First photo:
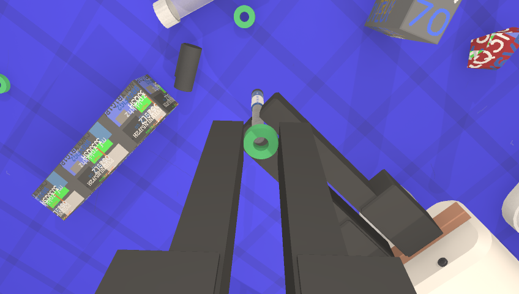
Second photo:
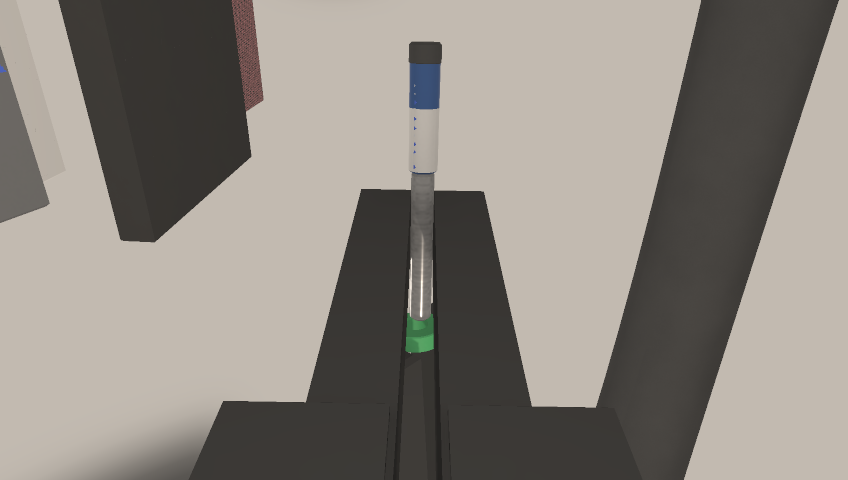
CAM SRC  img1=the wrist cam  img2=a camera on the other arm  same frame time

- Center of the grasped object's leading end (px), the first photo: (261, 139)
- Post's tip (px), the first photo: (257, 137)
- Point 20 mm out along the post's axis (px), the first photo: (258, 157)
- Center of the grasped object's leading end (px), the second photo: (416, 324)
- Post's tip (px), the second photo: (420, 317)
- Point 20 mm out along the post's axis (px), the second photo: (419, 374)
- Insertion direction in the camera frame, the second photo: [0.02, -0.93, -0.37]
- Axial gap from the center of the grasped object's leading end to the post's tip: 0.0018 m
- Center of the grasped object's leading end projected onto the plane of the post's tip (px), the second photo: (416, 318)
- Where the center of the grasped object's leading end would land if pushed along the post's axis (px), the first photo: (260, 137)

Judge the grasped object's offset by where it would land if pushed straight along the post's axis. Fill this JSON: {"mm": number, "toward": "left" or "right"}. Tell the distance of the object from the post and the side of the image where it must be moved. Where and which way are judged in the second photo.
{"mm": 1.1, "toward": "right"}

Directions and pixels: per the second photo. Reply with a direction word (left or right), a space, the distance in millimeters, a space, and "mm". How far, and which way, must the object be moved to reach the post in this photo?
right 1.1 mm

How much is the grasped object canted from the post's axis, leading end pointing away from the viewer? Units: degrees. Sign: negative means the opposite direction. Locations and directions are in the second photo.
1.8

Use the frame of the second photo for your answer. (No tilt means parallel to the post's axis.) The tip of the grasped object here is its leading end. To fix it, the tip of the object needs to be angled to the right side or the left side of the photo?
It needs to be angled to the right side.

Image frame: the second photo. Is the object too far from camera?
No

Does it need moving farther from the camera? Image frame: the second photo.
Yes.
